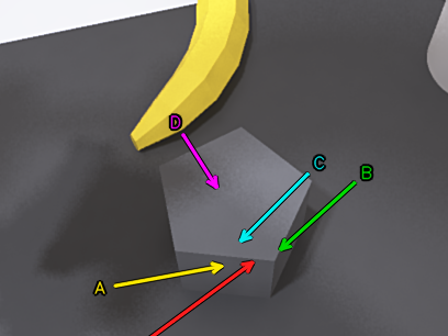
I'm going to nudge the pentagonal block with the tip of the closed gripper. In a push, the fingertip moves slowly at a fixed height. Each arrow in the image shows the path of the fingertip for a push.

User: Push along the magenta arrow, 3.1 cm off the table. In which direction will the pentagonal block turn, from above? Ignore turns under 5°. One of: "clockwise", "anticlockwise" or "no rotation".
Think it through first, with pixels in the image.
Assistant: The push goes from (183, 134) to (216, 186).
In the image, it goes mostly down.
The center of mass is at (232, 218). Projected to the push's height, it's at (232, 209).
The push's line passes through the center of mass.
Pushing down, through the center of mass, slides it with almost no turn.
Answer: no rotation
